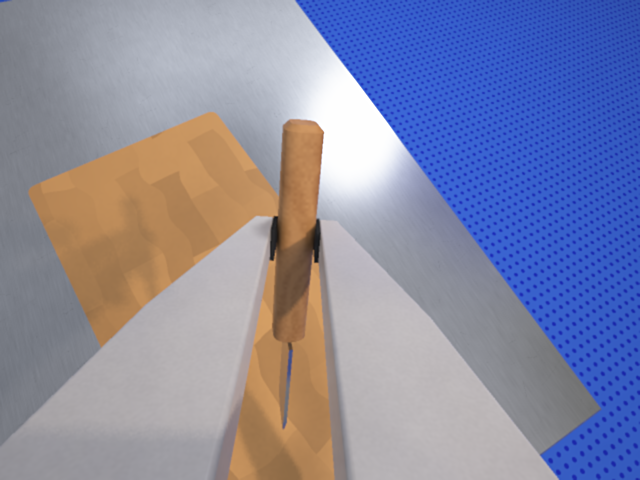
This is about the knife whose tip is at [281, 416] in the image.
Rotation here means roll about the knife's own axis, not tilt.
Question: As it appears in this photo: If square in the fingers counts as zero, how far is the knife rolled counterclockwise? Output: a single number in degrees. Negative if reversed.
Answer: 9

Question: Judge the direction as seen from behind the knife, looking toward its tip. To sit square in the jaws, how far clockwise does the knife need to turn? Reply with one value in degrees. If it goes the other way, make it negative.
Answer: 9
